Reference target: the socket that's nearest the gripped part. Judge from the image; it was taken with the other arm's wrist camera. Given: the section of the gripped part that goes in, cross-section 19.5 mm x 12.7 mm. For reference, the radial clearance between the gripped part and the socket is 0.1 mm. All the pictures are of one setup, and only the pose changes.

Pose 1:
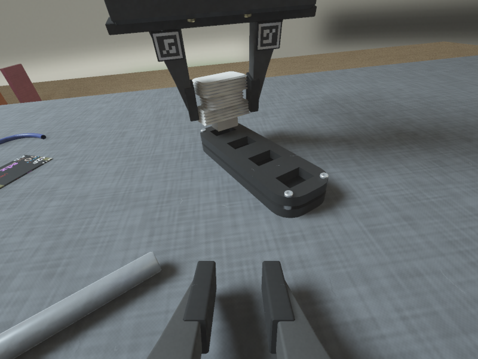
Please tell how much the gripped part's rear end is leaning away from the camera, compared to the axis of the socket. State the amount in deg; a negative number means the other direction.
1

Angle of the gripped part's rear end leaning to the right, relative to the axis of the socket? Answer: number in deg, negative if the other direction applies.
0

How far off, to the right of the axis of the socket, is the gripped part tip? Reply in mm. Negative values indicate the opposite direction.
2.1

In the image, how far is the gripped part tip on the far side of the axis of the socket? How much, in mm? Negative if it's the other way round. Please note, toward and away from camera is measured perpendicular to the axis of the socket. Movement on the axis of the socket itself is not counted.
1.6

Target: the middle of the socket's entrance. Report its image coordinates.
(223, 130)

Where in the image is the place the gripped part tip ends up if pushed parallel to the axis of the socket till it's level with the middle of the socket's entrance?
(225, 129)

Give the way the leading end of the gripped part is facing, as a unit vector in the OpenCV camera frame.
[0.08, 0.82, 0.56]

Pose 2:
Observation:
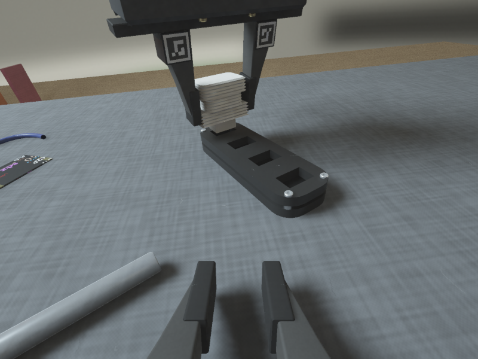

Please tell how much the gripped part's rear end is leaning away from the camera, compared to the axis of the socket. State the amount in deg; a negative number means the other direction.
0

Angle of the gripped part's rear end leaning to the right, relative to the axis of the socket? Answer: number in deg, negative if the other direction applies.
0

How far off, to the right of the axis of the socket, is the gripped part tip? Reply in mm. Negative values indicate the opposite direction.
0.0

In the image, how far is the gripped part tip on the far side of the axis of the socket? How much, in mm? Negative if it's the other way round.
0.0

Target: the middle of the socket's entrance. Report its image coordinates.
(223, 130)

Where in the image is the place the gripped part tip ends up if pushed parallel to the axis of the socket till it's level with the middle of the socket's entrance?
(223, 130)

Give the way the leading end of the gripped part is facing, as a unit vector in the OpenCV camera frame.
[0.07, 0.81, 0.59]

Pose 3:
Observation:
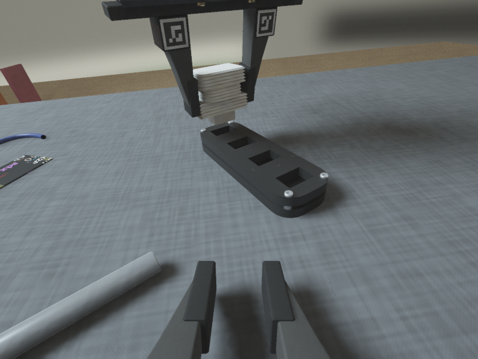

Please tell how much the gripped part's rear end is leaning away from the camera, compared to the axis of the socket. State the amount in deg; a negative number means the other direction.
0

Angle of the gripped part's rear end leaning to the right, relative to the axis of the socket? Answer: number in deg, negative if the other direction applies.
0

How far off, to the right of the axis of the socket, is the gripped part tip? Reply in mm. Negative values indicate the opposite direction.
0.0

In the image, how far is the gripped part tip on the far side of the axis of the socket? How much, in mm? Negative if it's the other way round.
0.0

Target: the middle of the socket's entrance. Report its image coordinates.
(223, 130)

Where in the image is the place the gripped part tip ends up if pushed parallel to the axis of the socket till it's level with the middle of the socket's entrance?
(223, 130)

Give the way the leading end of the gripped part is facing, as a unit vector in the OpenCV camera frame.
[0.07, 0.81, 0.58]

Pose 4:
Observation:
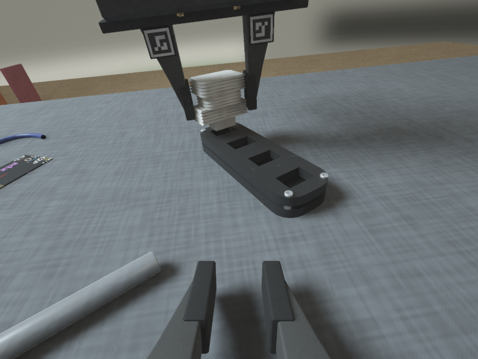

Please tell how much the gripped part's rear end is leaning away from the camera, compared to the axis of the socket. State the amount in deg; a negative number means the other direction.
0

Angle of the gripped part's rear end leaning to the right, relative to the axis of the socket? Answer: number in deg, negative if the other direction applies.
0

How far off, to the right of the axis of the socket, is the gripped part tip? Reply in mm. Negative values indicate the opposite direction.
0.0

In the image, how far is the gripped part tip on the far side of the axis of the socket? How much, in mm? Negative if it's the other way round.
0.0

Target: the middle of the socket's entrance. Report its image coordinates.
(223, 130)

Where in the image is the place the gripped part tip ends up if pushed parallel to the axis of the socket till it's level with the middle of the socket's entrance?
(223, 130)

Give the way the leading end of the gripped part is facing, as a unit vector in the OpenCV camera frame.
[0.07, 0.81, 0.58]

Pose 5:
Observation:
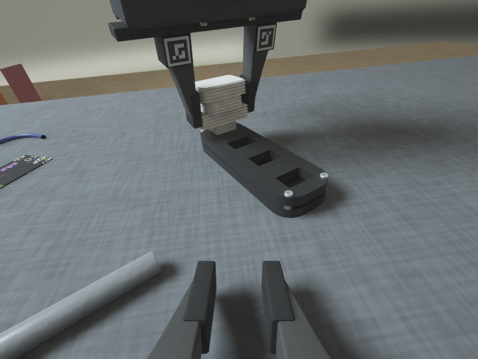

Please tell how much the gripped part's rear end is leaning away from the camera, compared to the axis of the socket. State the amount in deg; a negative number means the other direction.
0

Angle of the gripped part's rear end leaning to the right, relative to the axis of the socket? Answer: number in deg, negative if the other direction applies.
0

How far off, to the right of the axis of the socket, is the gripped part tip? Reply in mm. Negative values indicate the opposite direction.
-0.1

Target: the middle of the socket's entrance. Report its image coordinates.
(223, 130)

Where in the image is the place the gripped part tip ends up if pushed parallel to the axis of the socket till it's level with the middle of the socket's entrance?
(223, 130)

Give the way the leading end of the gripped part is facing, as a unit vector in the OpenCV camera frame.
[0.07, 0.81, 0.58]

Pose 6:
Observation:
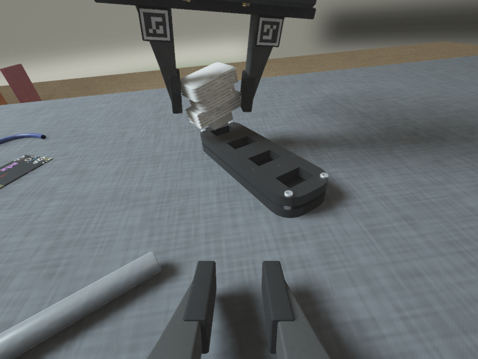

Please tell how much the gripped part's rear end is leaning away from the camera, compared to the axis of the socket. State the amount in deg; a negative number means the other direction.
-8

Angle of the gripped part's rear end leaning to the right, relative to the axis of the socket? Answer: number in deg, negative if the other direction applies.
-8

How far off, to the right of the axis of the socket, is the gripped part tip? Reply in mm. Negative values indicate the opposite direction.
-2.0

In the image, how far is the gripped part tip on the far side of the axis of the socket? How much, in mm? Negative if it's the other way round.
-3.8

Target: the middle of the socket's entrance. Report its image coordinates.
(223, 130)

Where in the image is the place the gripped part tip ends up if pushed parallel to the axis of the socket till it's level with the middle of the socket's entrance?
(221, 132)

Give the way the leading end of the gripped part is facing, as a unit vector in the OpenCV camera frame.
[0.18, 0.70, 0.69]
